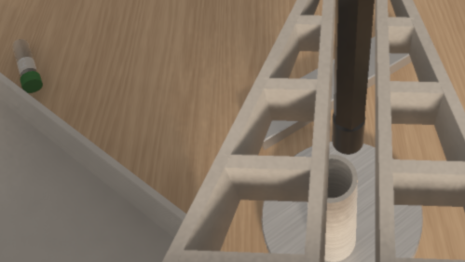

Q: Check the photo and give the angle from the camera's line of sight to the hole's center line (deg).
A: 28°
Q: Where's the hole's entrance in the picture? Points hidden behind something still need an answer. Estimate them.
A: [331, 177]
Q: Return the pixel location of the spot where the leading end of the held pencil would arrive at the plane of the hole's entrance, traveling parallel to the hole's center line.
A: [347, 198]
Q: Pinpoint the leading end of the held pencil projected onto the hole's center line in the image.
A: [329, 121]
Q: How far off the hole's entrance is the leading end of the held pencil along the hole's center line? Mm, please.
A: 37.4 mm
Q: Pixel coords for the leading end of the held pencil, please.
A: [347, 142]
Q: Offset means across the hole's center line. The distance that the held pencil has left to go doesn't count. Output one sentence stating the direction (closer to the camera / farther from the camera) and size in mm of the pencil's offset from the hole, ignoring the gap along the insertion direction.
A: The pencil is 7.9 mm closer to the camera.
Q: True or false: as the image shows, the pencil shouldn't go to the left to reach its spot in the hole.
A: False
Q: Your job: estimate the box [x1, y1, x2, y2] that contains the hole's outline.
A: [309, 158, 352, 198]
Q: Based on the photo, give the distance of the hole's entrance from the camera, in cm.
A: 22.0 cm
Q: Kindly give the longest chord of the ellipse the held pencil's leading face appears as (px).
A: 25 px
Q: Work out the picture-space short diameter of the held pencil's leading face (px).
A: 22 px
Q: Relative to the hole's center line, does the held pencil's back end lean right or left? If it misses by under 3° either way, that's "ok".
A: ok
